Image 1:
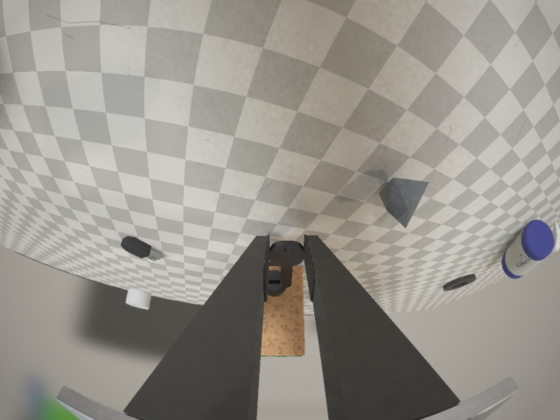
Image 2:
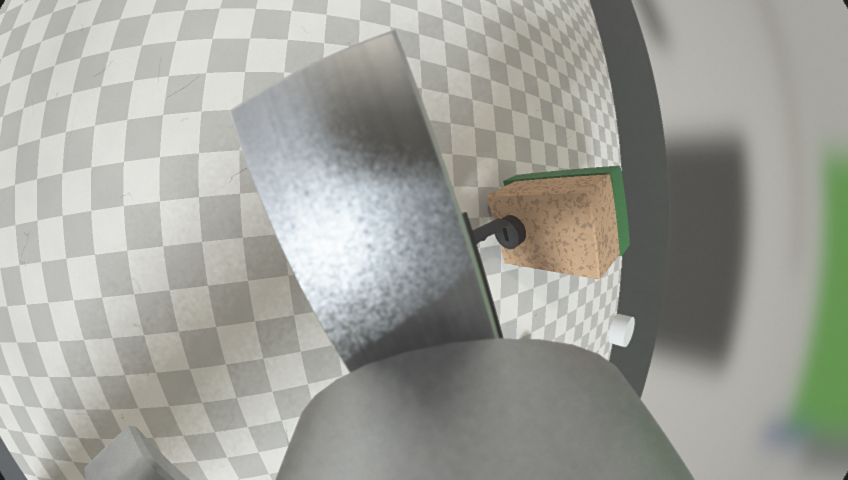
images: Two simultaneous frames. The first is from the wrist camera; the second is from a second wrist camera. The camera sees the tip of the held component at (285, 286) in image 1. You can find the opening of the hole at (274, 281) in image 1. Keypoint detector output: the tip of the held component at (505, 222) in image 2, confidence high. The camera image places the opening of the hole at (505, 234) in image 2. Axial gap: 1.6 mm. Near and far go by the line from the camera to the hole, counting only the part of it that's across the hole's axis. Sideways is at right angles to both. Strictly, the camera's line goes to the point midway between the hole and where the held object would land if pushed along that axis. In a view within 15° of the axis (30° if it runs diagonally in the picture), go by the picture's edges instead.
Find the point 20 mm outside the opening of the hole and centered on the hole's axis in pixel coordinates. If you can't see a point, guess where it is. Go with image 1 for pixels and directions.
(274, 272)
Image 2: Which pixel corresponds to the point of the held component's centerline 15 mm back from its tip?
(483, 233)
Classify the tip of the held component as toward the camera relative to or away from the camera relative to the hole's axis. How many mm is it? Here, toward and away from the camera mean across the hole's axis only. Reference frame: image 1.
Toward, 3.2 mm
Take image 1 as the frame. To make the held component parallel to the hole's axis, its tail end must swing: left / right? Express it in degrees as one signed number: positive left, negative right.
-2
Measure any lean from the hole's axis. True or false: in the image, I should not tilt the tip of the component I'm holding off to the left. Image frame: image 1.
False
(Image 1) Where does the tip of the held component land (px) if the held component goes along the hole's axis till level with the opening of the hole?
(285, 287)
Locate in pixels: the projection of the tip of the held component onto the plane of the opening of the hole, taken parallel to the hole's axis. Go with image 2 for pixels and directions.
(507, 221)
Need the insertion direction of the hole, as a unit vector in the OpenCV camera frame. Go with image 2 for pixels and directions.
[0.78, -0.41, 0.47]
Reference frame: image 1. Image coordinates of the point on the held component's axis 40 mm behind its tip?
(287, 250)
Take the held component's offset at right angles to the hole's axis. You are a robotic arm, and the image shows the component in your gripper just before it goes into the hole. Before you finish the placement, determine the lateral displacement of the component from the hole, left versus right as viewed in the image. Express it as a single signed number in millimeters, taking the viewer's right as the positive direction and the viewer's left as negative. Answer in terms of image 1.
+8.2 mm
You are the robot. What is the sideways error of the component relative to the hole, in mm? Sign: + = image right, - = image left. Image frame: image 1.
+8.2 mm
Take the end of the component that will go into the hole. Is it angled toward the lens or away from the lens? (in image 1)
Toward the lens
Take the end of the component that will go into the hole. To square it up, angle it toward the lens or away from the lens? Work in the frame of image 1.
Away from the lens
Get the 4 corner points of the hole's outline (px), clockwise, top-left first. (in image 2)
(502, 227), (506, 228), (509, 241), (505, 241)
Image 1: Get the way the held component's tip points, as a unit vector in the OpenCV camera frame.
[0.00, 0.75, 0.67]
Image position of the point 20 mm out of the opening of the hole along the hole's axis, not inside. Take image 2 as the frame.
(481, 250)
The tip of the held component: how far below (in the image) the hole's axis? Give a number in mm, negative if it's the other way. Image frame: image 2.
-5.5
